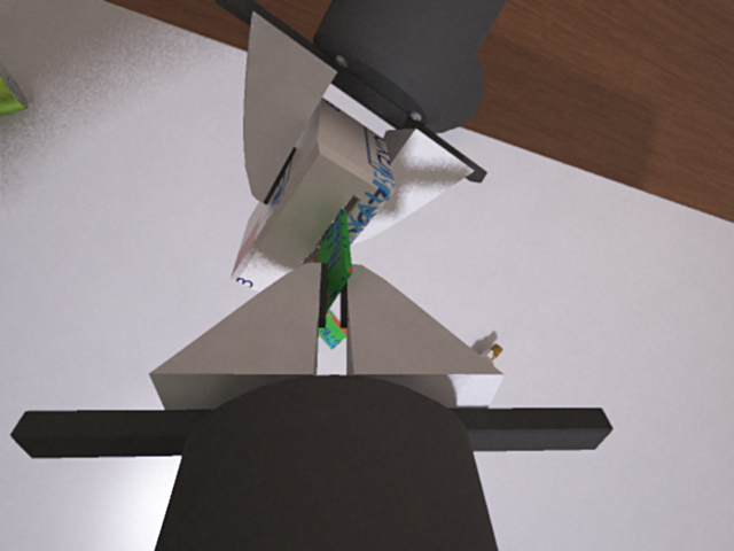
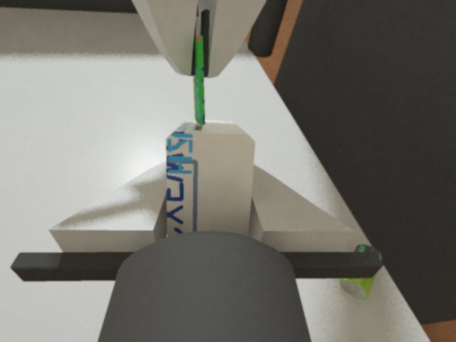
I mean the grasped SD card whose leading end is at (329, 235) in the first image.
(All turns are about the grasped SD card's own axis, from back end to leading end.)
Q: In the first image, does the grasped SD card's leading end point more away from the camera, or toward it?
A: away
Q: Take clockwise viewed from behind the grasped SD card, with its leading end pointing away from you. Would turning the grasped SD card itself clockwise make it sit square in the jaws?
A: no
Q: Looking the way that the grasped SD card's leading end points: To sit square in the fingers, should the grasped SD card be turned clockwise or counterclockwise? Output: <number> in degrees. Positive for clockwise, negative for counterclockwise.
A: -23
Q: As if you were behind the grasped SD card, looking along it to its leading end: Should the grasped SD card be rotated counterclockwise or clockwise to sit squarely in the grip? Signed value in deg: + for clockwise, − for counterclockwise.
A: -23
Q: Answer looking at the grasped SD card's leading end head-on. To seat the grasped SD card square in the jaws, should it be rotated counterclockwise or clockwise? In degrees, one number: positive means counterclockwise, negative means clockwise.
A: -23
